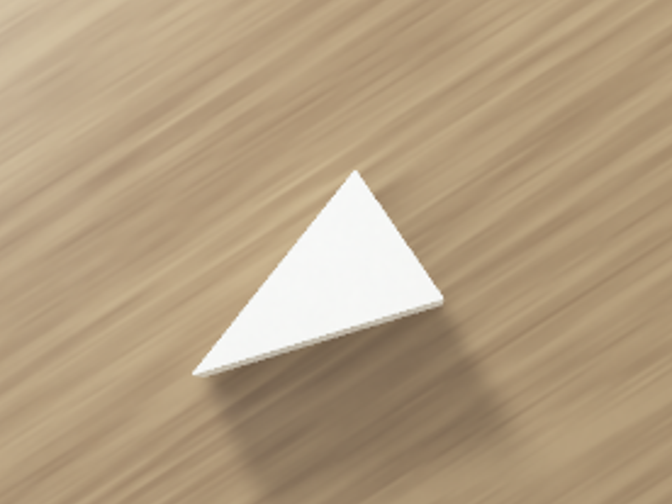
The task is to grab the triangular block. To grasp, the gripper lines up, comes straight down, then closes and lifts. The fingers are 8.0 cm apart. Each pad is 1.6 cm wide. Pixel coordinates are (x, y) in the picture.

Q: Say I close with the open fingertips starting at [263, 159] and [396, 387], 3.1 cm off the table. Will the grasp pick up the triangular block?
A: No.
